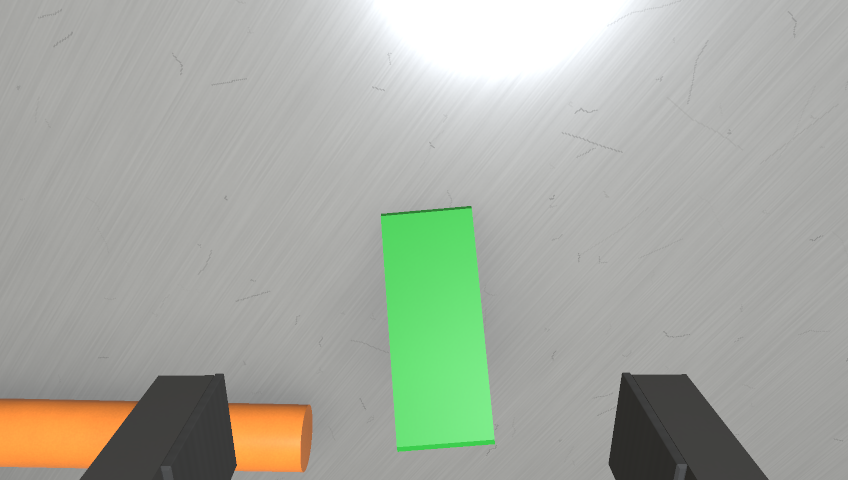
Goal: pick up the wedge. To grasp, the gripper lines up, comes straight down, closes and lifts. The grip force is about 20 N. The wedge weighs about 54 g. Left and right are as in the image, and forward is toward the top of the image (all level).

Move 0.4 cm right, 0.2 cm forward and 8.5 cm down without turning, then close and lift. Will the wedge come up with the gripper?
No

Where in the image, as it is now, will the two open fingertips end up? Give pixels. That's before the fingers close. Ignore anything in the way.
(318, 256) and (547, 256)

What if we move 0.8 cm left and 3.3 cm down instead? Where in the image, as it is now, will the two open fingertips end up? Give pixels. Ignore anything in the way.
(240, 339) and (543, 338)

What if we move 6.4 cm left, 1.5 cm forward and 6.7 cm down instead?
(84, 240) and (343, 240)

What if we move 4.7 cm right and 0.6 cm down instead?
(455, 400) and (818, 399)

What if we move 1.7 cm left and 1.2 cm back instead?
(158, 466) and (529, 464)
